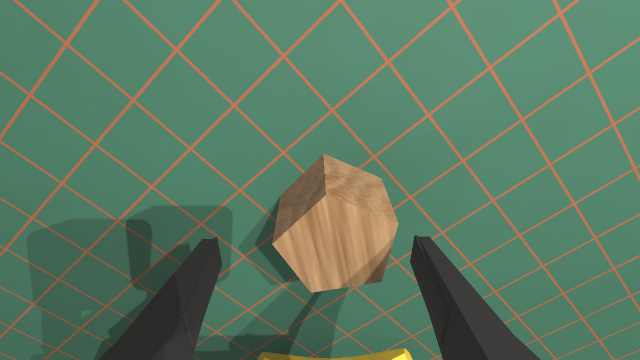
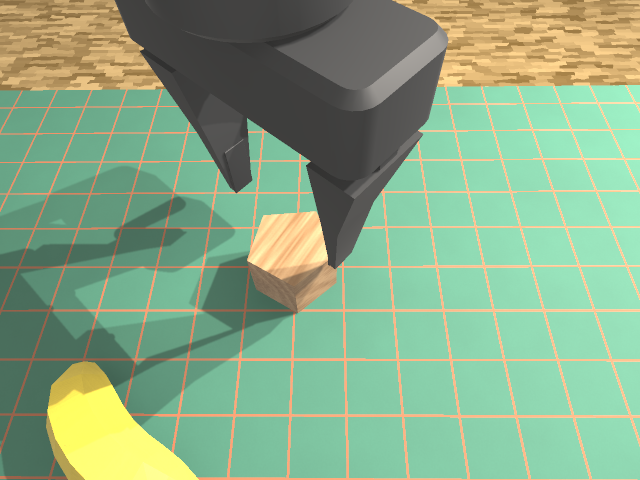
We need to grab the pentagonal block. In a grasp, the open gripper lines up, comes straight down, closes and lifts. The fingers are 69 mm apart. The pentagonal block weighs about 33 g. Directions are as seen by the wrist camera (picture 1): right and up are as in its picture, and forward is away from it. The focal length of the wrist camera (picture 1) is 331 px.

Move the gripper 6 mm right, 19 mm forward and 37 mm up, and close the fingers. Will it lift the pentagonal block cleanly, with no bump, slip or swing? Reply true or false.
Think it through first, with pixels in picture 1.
Open fingertips: (247, 153) and (413, 151)
Their height above the table: 10 mm
Way in: clear.
The fingers overlap it by 26 mm from their tips.
They meet a corner or a slope.
That's too steep for friction to hold.
Answer: false

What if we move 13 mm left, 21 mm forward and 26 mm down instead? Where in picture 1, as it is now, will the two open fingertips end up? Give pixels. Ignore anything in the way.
(203, 301) and (366, 299)

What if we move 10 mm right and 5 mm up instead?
(248, 235) and (440, 233)

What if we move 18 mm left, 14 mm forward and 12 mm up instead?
(185, 214) and (357, 212)

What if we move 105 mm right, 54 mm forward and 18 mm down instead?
(452, 263) and (583, 262)
